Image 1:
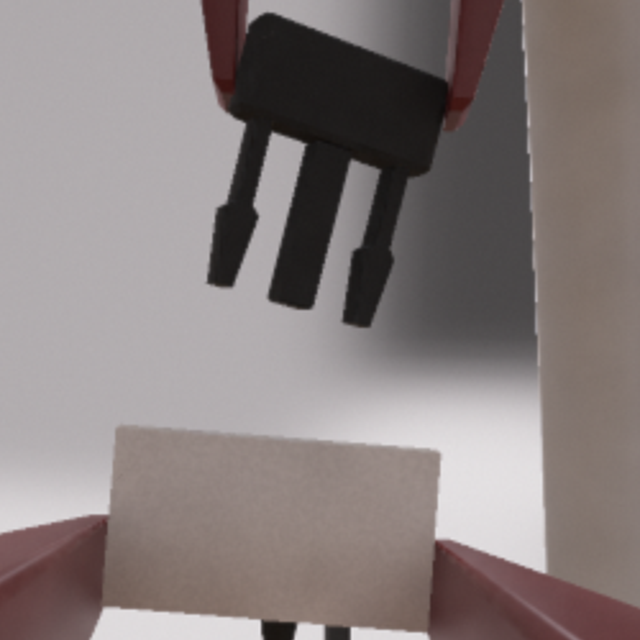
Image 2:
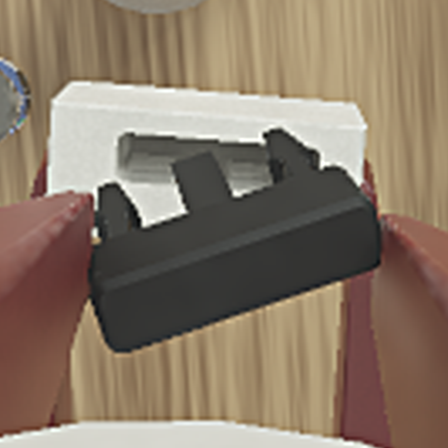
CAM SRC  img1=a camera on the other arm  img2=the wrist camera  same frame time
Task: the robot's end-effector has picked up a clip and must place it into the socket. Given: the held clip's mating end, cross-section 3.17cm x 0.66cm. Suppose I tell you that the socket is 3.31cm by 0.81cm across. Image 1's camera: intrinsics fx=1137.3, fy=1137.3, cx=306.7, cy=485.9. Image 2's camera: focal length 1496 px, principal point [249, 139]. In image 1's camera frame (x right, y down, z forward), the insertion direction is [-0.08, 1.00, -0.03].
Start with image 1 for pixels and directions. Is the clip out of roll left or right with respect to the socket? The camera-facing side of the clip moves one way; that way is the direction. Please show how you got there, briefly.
Across its leading end, its midline runs from [210, 283] to [363, 327]
Matched to the socket, that would run from [208, 285] to [370, 326]
So it's rolled about 21° right
So: Right
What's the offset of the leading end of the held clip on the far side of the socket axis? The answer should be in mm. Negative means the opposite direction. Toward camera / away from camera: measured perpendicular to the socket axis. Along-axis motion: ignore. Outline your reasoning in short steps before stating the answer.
Leading end at [289, 305], socket at [293, 443]
Gap along the axis ≈ 23.5 mm
Pushed straight in, it lands at [278, 442]
Its miss has a component of 0.8 px to the far side
Scale that way ≈ 0.38 px/mm
Offset = 0.8 / 0.38 = 2.1 mm
So: 2.1
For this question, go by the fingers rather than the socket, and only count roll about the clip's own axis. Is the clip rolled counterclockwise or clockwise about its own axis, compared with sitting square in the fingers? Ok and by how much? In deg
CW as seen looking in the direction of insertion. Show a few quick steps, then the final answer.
Across its leading end, its midline runs from [210, 283] to [363, 327]
Square in the fingers, that would run from [208, 285] to [370, 326]
So it's rolled about 21° counterclockwise
So: 21 deg counterclockwise
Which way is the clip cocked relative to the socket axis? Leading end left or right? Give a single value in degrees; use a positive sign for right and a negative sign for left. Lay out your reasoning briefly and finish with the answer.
Leading end at [289, 305]
30 mm back along its center line: [332, 132]
If it were straight, that would be at [303, 132]
The difference has a component of 29.5 px right
At about 5.88 px/mm, that's 29.5 / 5.88 = 5.0 mm
Its back end leans asin(5.0 / 30) = 10° that way, so its leading end points left
So: -10
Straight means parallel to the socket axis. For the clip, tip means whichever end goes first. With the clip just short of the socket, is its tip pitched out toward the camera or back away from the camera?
Back away from the camera
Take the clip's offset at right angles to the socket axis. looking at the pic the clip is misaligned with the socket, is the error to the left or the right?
to the left
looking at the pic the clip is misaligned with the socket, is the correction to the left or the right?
to the right
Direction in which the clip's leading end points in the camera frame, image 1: [-0.25, 0.97, 0.06]
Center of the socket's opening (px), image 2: [218, 164]
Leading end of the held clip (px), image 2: [196, 176]
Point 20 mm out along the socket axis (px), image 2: [214, 187]
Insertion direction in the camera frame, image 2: [0.01, -0.15, 0.99]
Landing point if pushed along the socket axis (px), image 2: [202, 151]
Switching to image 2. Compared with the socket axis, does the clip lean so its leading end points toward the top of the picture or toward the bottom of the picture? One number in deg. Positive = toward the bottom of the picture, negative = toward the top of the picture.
-6
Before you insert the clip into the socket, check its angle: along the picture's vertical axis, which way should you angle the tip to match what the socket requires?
Down
